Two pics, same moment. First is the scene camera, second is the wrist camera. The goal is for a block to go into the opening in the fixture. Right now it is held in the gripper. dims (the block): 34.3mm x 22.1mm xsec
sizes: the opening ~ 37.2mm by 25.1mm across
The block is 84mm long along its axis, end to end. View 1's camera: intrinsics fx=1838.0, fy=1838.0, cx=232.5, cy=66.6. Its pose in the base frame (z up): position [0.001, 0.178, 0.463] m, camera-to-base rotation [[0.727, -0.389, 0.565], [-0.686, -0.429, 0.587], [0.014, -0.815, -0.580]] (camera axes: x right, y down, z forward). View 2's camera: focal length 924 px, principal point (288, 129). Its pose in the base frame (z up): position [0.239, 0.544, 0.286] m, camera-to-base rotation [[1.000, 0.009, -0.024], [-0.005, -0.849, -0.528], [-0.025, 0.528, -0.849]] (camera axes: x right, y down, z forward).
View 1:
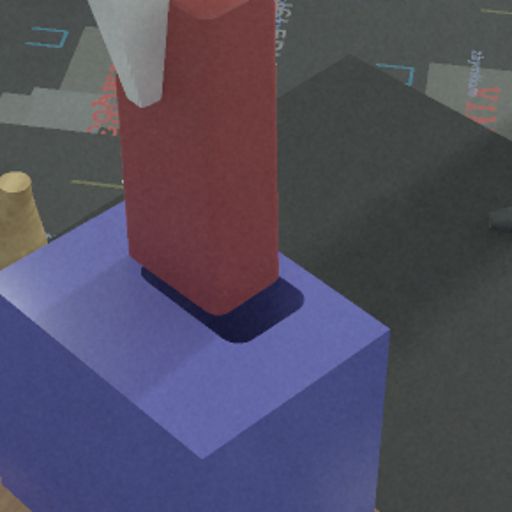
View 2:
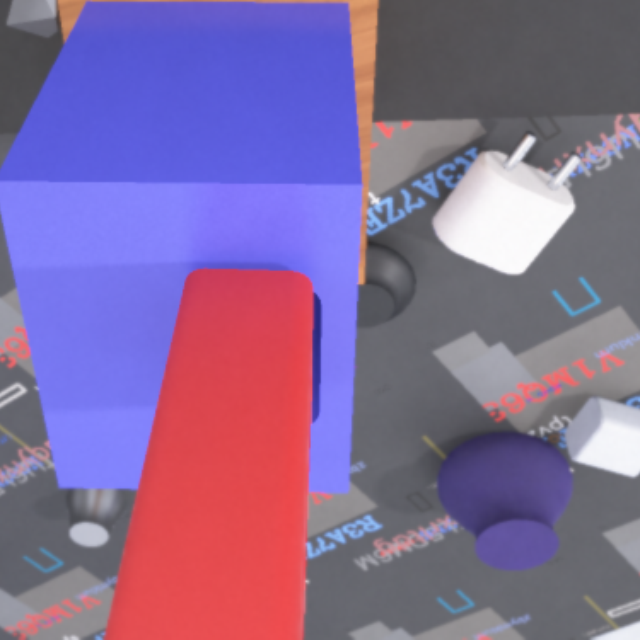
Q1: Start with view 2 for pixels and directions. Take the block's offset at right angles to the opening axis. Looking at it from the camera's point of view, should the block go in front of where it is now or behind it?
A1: behind
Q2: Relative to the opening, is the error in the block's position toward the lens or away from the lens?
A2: Toward the lens
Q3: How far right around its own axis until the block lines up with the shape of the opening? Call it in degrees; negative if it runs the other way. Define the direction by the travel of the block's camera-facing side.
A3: 0
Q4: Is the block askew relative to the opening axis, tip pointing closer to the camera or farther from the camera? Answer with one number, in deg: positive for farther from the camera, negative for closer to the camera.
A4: +2
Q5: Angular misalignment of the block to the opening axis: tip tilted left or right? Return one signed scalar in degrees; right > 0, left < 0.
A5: +2
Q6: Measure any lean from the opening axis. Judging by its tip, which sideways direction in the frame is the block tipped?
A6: Right
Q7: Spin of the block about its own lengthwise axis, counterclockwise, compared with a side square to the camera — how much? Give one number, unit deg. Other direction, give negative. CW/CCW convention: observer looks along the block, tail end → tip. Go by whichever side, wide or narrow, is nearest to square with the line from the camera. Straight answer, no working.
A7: +7
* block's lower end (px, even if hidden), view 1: (203, 265)
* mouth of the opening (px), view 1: (221, 285)
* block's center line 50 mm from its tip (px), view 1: (195, 98)
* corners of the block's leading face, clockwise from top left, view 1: (126, 253), (189, 215), (281, 277), (218, 318)
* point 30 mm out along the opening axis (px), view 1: (223, 188)
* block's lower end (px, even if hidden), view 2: (251, 342)
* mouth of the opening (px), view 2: (253, 360)
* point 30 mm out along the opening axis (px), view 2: (242, 500)
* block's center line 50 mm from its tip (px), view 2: (219, 605)
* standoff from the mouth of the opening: 2.0 mm
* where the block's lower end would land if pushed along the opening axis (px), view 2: (251, 334)
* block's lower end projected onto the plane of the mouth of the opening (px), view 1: (203, 271)
